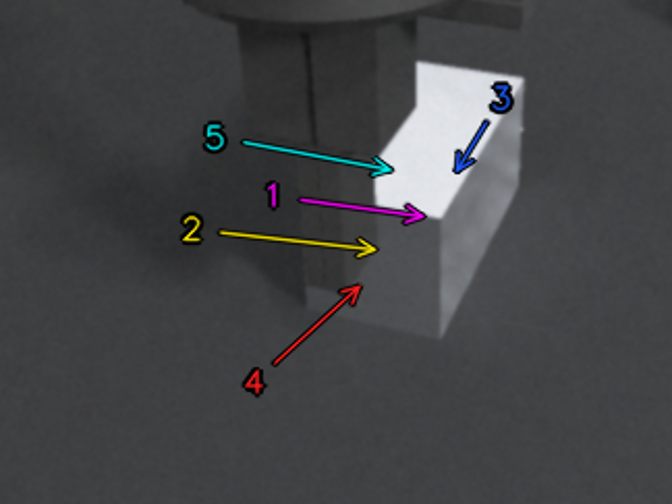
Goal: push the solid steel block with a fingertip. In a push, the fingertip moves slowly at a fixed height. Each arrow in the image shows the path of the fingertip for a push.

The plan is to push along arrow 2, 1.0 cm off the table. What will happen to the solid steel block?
It slides, and turns counterclockwise by about 20° (seen from above).

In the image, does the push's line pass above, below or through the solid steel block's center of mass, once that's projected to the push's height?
Below it
